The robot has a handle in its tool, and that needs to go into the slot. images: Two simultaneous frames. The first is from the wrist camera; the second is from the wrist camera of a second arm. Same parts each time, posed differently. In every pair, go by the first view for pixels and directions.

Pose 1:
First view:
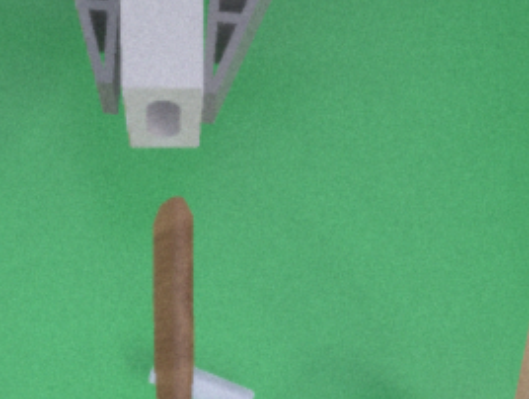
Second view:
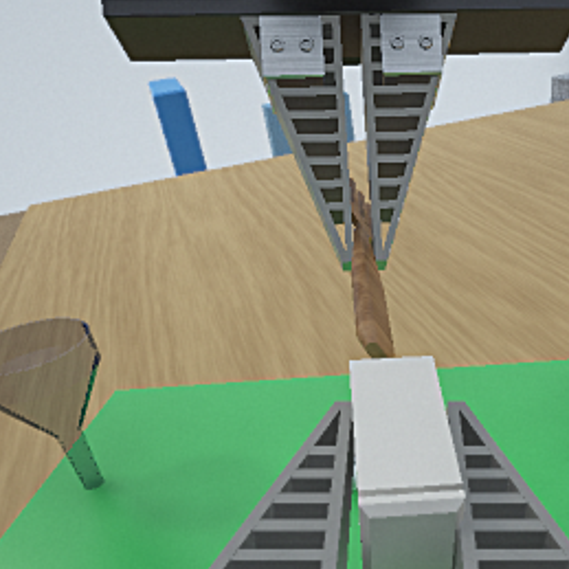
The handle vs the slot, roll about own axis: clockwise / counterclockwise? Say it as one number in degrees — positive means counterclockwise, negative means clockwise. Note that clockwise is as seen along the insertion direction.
-32
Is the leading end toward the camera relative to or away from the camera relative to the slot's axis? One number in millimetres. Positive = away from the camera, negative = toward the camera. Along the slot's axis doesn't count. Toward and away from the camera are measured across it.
0.0
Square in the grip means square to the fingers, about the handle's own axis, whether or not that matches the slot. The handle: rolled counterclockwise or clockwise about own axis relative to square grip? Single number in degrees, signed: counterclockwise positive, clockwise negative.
-32
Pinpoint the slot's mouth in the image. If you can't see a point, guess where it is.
[163, 120]

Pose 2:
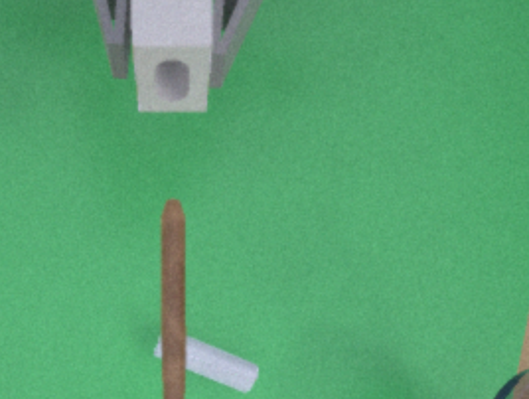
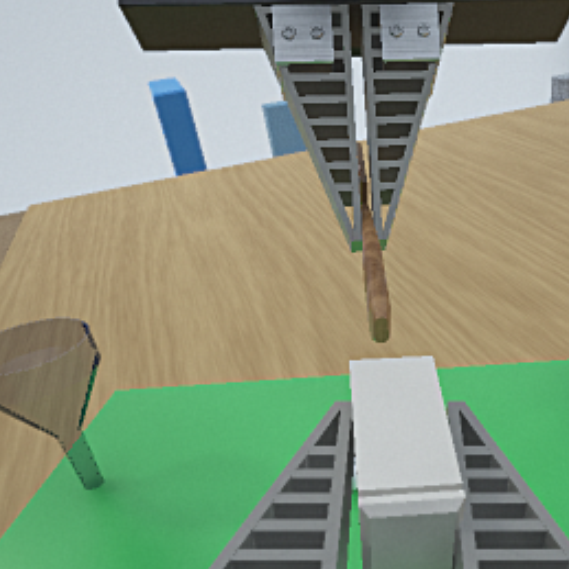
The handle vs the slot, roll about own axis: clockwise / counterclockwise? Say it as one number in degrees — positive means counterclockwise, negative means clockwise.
0
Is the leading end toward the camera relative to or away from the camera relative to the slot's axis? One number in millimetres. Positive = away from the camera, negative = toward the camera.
0.0
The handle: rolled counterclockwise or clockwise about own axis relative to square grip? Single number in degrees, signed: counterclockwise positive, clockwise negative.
0
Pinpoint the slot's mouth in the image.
[172, 81]

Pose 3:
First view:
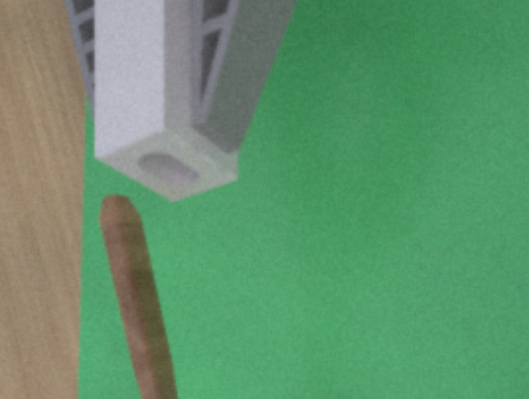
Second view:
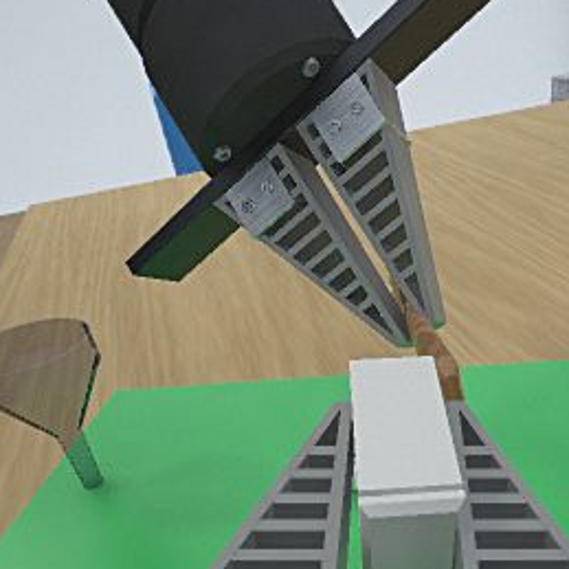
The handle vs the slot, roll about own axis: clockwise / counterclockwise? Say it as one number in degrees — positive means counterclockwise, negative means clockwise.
-11
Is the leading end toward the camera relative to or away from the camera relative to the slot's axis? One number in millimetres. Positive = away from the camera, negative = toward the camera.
8.2
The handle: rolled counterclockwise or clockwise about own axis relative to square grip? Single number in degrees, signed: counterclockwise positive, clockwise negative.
26
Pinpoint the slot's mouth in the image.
[169, 170]
